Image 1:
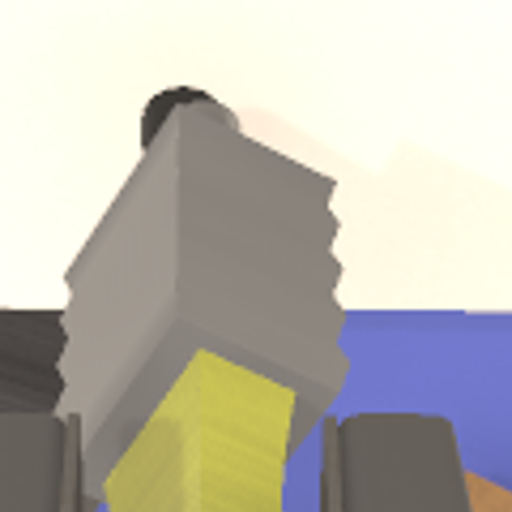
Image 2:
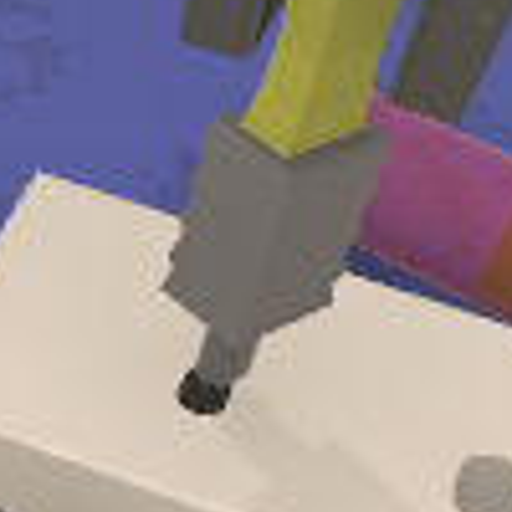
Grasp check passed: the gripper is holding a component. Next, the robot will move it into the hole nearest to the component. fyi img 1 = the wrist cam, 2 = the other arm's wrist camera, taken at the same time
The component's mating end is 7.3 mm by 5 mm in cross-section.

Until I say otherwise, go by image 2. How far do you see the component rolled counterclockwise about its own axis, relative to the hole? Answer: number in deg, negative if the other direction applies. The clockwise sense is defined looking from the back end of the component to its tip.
-30
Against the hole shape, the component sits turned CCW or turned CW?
CW
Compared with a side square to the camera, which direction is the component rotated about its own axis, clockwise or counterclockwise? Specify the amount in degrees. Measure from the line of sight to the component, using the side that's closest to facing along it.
Hard to tell from this view: somewhere between 53 deg clockwise and 25 deg clockwise. I'd look again from closer, or from another side.
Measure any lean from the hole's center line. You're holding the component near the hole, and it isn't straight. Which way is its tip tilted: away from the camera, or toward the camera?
toward
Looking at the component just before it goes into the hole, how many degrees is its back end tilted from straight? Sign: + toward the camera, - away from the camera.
-5°
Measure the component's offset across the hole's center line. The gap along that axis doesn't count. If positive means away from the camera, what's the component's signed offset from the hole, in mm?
+1 mm
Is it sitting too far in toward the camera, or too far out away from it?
Too far out away from it
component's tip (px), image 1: (198, 141)
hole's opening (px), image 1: (183, 134)
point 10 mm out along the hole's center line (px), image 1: (182, 223)
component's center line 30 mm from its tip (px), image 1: (198, 407)
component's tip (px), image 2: (222, 369)
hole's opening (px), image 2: (204, 390)
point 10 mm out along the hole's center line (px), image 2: (223, 329)
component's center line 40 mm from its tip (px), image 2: (323, 65)
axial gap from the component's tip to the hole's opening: 3 mm
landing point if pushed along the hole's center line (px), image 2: (216, 385)
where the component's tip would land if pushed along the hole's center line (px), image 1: (198, 117)
